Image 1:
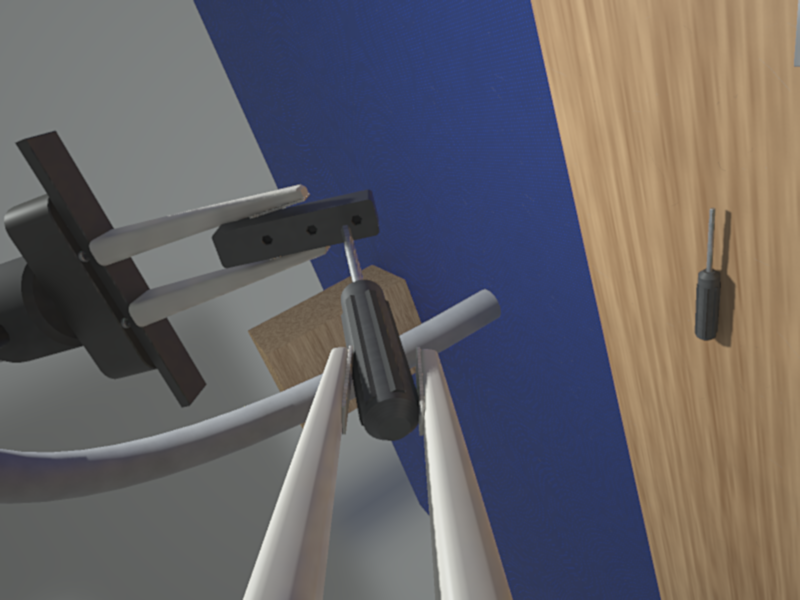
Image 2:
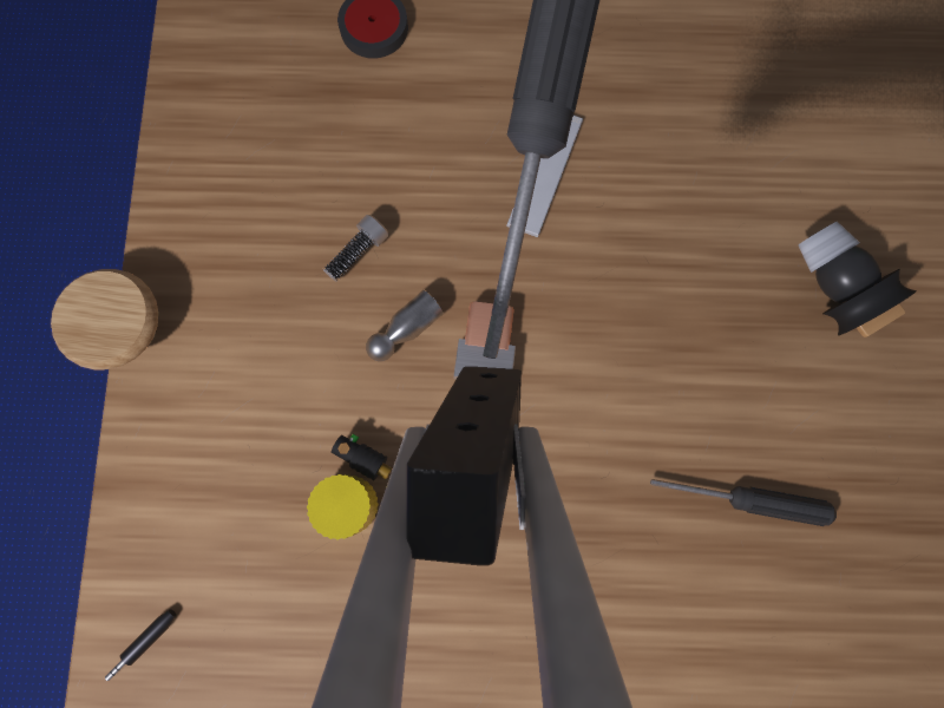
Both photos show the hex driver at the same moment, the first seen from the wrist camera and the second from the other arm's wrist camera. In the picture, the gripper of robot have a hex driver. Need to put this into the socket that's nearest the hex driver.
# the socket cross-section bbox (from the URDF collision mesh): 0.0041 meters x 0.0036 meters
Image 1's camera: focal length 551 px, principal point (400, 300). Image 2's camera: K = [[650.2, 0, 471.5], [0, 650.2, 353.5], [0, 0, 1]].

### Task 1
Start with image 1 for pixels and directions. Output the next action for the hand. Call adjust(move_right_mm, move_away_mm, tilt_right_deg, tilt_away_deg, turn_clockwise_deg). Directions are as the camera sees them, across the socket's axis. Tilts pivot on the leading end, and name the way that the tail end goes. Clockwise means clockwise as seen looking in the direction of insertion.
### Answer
adjust(4.0, -2.0, -9, -7, -5)
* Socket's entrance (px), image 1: (356, 220)
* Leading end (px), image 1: (345, 228)
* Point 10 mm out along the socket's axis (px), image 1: (356, 228)
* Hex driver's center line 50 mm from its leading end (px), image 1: (362, 299)
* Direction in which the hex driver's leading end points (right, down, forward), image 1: [-0.19, -0.54, 0.82]
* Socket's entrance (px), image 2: (488, 375)
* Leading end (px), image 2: (489, 357)
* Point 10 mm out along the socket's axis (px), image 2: (489, 335)
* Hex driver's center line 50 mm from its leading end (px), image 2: (537, 137)
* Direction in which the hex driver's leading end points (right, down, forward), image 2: [-0.20, 0.97, 0.16]
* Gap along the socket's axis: 6 mm
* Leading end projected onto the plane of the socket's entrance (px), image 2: (488, 380)
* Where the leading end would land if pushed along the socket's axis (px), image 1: (346, 224)
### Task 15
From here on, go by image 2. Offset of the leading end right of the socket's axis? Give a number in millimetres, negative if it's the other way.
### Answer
0
